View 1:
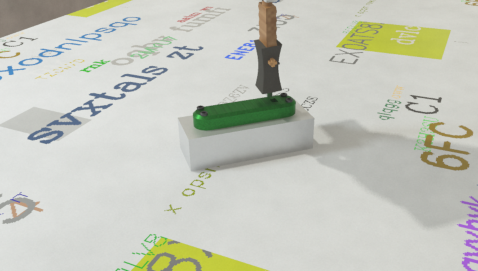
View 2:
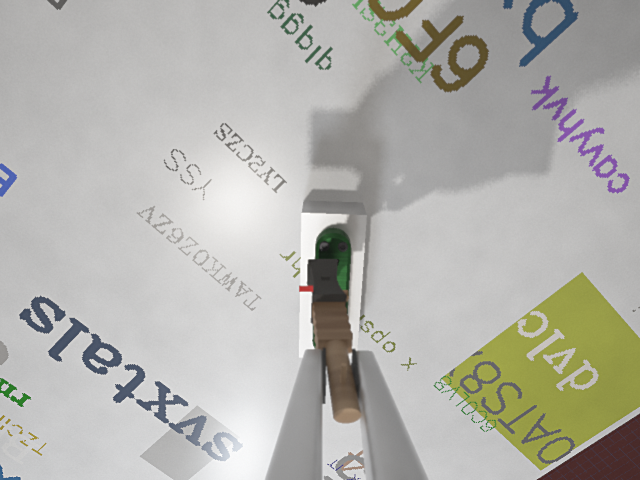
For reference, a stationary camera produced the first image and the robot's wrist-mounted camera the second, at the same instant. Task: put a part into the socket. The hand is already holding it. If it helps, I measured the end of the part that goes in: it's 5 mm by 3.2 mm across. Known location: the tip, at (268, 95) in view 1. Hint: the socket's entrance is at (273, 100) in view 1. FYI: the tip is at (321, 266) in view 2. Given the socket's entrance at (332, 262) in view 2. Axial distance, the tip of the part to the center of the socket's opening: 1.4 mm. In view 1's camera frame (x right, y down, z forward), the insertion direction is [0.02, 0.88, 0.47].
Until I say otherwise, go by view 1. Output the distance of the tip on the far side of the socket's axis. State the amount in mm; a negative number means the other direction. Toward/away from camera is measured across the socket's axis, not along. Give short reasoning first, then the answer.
View 1: tip at (268, 95), socket at (273, 100)
View 2: tip at (321, 266), socket at (332, 262)
Let g be the gap along the axis, d the offset away from view 1's camera, and s the offset to the right in view 1
s ≈ -3.1 mm
In view 1 it looks 3.0 mm out along the axis: 0.91 g + 0.41 d = 3.0
In view 2 it looks -5.2 mm across the axis (right is positive): -0.89 d + 0.45 s = -5.2
Solving: g = 1.4 mm, d = 4.3 mm
=> 4.3
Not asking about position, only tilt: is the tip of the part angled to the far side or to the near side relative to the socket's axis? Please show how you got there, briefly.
Tip at (268, 95)
50 mm back along its center line: (267, 15)
If it were straight, that would be at (269, 12)
The difference has a component of 2.4 px to the near side
At about 0.47 px/mm, that's 2.4 / 0.47 = 5.1 mm
Its tail end leans asin(5.1 / 50) = 6° that way, so its tip points to the far side
=> Far side
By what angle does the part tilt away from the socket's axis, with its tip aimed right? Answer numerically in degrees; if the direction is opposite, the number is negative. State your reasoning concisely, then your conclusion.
Tip at (268, 95)
50 mm back along its center line: (267, 15)
If it were straight, that would be at (269, 12)
The difference has a component of 1.9 px left
At about 1.83 px/mm, that's 1.9 / 1.83 = 1.0 mm
Its tail end leans asin(1.0 / 50) = 1° that way, so its tip points right
=> 1
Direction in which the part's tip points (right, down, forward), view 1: [0.05, 0.83, 0.55]
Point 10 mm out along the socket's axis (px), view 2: (333, 272)
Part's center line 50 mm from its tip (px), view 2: (333, 335)
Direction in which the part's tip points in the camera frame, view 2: [-0.08, -0.39, 0.92]
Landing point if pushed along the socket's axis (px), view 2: (321, 265)
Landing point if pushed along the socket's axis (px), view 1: (268, 97)
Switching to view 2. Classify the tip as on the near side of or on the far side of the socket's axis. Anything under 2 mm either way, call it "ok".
ok
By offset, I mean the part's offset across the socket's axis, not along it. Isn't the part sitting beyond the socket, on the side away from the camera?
Yes
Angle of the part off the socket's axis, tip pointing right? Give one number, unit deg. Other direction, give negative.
-5
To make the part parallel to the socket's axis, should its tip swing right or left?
Right
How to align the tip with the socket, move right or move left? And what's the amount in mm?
Right, 5.2 mm
